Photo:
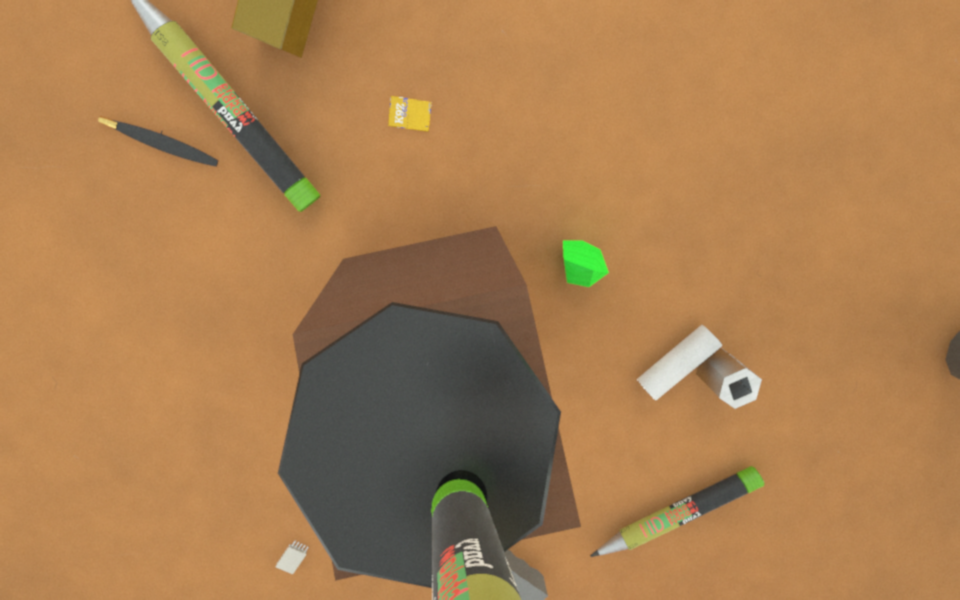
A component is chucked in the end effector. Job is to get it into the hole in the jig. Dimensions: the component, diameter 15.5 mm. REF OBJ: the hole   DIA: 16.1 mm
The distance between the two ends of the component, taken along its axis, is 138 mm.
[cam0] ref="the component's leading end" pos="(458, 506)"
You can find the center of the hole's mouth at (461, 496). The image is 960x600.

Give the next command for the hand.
Tilt the component's tail end 6.5 degrees left, pivoting on its leading end. Then guide it straight in.
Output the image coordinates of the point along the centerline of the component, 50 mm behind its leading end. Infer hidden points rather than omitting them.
(471, 577)
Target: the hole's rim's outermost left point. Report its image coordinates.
(435, 496)
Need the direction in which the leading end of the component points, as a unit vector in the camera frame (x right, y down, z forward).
[-0.10, 0.08, 0.99]
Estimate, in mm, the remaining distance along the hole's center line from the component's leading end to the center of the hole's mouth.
Hard to tell from nearly end-on: probably 0 to 13 mm. A side view would settle it.
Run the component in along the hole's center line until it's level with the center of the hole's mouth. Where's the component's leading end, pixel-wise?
(460, 497)
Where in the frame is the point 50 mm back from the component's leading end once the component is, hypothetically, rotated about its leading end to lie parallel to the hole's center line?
(442, 569)
